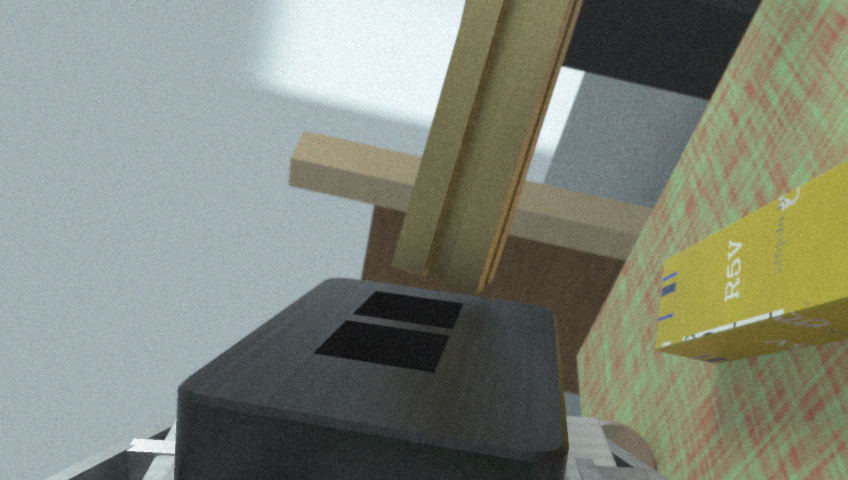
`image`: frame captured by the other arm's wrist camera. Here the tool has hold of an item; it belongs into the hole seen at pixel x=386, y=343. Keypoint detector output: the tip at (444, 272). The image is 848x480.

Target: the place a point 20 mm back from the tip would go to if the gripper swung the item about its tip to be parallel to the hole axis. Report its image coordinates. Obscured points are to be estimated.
(457, 158)
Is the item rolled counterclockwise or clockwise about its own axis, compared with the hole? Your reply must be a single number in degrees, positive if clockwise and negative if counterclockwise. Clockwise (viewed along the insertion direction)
7.9
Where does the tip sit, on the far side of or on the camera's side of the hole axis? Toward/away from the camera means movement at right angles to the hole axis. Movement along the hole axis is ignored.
far side
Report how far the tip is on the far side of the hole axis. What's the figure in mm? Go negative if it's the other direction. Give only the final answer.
29
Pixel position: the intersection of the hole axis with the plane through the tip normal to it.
(389, 315)
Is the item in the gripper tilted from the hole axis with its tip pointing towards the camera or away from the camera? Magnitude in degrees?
2.6 degrees away
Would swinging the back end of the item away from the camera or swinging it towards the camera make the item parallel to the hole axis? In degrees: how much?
2.6 degrees away
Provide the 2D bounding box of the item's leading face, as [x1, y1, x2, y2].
[391, 252, 493, 296]
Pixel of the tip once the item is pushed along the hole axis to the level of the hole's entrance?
(442, 294)
